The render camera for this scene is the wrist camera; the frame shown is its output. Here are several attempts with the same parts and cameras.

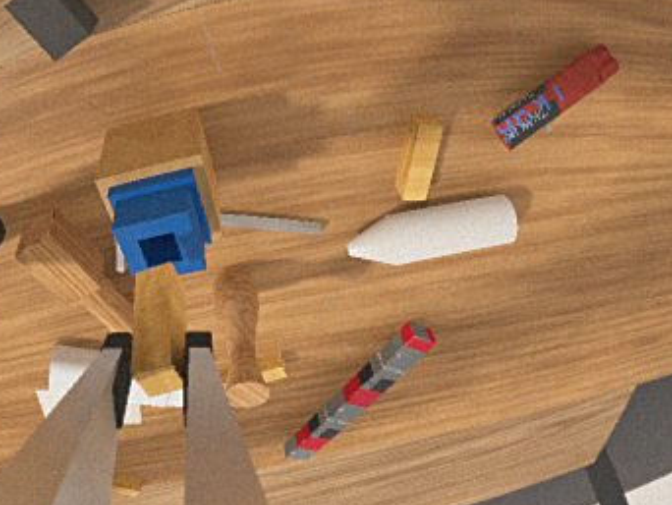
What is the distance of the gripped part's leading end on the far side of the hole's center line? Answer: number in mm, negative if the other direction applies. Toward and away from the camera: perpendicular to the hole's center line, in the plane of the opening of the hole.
0
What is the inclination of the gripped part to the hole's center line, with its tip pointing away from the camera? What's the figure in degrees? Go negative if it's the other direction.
0
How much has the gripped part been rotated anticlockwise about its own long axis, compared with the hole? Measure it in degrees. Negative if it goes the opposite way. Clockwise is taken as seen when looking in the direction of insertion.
7
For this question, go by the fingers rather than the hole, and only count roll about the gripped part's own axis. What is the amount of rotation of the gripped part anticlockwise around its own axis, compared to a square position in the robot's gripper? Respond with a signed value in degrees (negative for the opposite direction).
20
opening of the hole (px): (160, 250)
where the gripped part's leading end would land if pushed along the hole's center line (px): (161, 251)

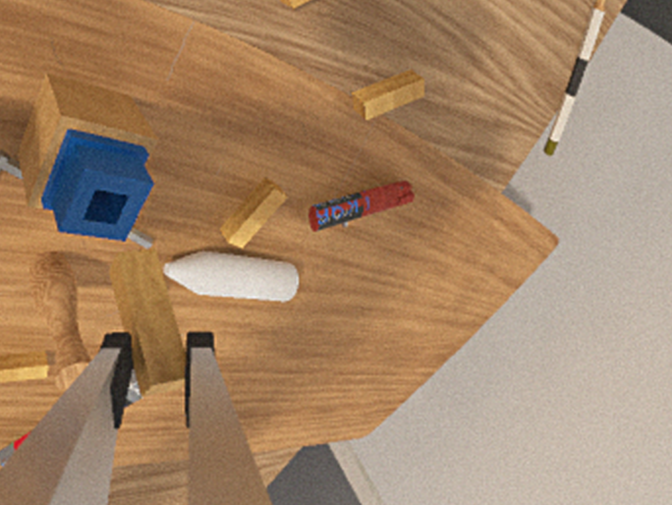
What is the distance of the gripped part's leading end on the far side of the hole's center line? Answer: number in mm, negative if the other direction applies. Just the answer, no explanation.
-1
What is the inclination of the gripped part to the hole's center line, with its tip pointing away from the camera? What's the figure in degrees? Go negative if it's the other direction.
-20
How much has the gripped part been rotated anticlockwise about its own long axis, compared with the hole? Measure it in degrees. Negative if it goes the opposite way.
15
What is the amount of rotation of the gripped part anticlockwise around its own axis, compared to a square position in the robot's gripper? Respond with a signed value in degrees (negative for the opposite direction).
-21
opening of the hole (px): (106, 208)
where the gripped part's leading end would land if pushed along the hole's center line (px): (108, 203)

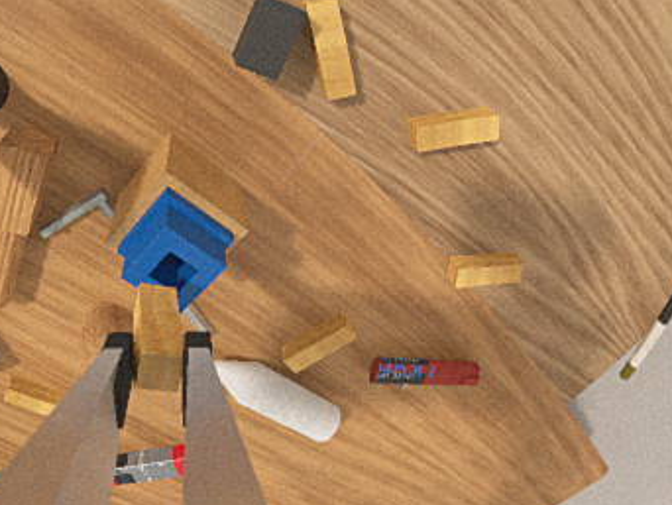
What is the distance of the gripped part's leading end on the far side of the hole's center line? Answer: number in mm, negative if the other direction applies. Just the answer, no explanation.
3
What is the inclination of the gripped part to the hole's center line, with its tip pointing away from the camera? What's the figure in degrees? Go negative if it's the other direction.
10
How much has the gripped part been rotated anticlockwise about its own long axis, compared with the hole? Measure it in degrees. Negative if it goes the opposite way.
26
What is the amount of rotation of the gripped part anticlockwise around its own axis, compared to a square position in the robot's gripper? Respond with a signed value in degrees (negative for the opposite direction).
-13
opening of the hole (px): (173, 273)
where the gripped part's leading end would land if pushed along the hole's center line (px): (156, 281)

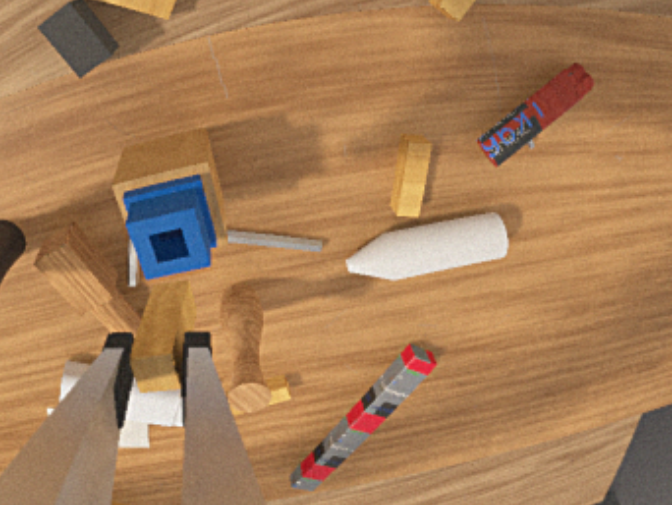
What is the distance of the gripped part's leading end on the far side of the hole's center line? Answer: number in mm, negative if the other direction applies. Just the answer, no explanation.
1
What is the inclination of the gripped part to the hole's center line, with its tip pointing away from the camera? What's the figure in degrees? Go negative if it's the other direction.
6
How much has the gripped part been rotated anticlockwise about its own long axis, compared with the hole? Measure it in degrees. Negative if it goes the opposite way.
-2
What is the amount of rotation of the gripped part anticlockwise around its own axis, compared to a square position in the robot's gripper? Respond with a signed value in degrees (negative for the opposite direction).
12
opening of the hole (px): (169, 246)
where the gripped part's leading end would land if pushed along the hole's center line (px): (177, 249)

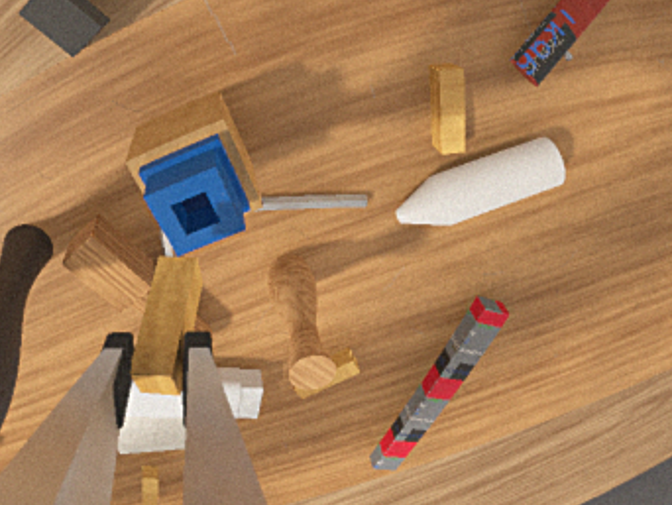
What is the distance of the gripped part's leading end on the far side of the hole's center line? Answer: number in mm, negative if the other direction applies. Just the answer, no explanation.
7
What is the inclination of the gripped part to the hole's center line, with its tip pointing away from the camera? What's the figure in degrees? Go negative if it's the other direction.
-19
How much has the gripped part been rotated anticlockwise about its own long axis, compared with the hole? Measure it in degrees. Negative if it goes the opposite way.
-17
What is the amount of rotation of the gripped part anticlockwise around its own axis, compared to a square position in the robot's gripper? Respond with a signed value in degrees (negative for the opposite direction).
9
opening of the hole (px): (195, 214)
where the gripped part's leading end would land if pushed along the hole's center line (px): (182, 234)

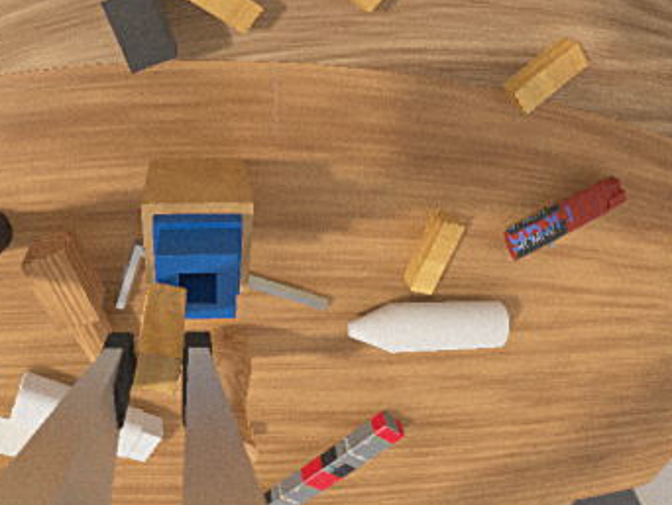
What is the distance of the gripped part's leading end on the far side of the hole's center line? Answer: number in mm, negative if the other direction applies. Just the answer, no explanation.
3
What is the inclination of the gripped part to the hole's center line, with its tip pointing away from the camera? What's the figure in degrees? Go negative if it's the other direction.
9
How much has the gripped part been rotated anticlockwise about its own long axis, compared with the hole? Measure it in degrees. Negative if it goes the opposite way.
-14
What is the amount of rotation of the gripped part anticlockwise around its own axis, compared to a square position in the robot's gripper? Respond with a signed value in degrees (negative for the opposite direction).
-14
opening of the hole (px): (197, 289)
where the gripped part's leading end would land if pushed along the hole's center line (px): (164, 296)

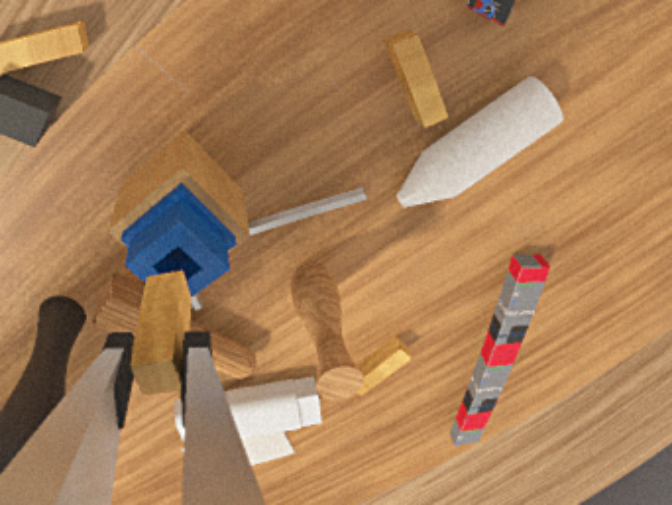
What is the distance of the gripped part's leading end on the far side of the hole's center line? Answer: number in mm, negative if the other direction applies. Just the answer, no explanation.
-2
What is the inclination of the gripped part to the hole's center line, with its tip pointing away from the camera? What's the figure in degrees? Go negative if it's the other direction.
-1
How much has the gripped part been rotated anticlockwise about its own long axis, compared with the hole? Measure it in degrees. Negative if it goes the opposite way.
-28
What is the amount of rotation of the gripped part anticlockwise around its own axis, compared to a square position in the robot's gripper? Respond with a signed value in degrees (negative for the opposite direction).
13
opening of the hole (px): (177, 268)
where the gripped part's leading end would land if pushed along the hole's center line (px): (171, 263)

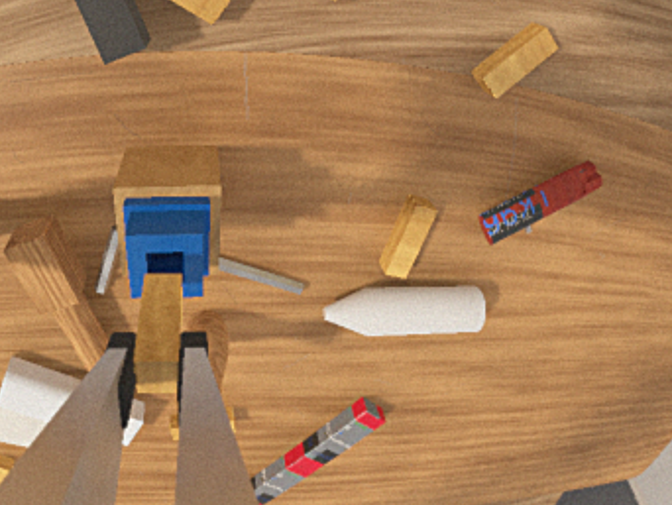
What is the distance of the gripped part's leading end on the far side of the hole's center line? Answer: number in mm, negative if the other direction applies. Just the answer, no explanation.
0
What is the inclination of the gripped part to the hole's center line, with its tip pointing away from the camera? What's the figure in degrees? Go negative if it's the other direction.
0
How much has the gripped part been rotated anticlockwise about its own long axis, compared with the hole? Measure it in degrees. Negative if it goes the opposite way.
0
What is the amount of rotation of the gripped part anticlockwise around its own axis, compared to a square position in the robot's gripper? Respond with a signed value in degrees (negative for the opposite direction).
0
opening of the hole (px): (165, 268)
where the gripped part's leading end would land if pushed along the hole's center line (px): (165, 268)
